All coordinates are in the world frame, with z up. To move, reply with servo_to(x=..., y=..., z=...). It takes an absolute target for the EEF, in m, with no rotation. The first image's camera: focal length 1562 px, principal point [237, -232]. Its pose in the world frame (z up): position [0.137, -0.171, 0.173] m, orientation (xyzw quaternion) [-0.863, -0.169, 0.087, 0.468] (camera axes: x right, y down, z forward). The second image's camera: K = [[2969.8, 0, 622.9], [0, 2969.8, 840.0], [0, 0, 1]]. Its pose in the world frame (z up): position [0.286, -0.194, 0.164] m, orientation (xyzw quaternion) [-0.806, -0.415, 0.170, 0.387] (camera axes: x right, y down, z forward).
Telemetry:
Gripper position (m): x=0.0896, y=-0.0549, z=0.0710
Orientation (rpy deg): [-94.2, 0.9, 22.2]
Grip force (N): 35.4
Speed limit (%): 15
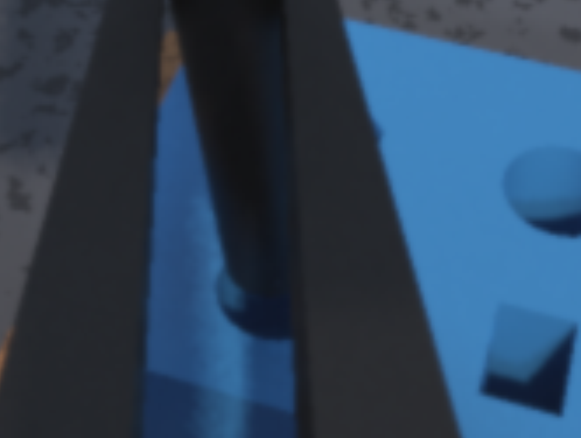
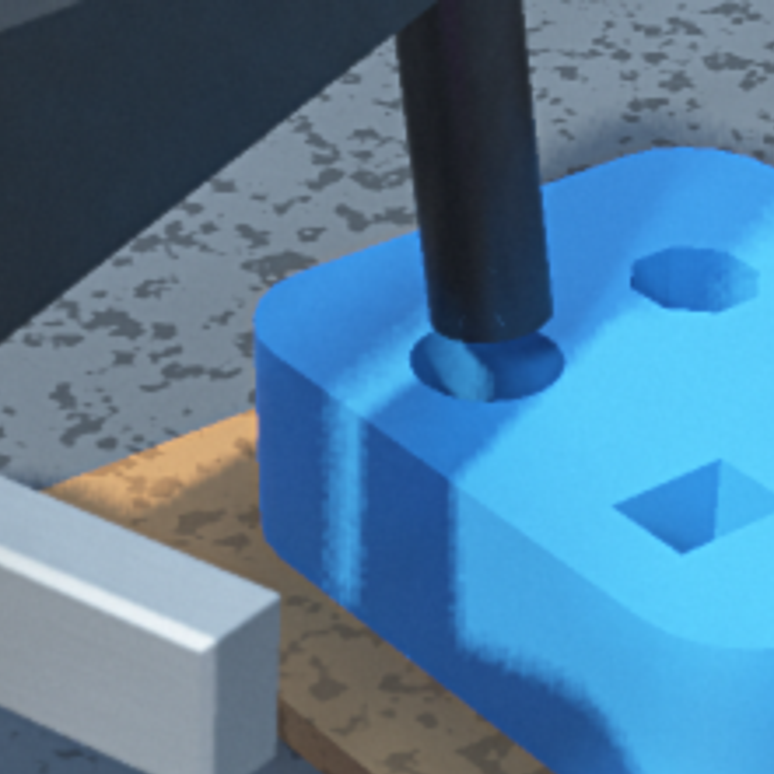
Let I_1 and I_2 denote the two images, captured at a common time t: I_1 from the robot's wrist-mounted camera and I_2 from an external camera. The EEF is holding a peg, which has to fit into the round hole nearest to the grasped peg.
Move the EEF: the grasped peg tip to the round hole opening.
servo_to(x=0.0906, y=-0.0561, z=0.0672)
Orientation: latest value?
[-94.2, 0.9, 22.2]
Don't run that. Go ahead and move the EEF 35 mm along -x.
servo_to(x=0.0546, y=-0.0549, z=0.0710)
